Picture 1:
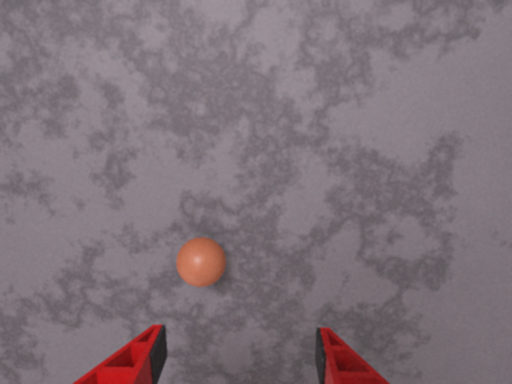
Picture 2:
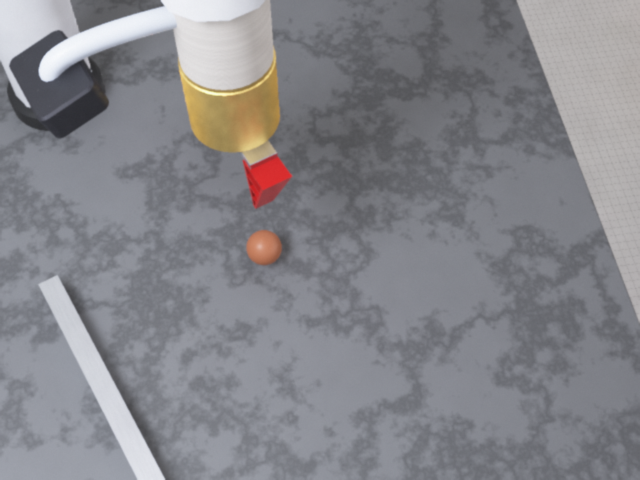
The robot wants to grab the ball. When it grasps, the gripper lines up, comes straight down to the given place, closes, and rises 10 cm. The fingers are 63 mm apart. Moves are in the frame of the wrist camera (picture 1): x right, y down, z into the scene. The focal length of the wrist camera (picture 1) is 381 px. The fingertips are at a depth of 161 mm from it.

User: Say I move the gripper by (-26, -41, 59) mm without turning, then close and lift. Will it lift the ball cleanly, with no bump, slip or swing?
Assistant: No.
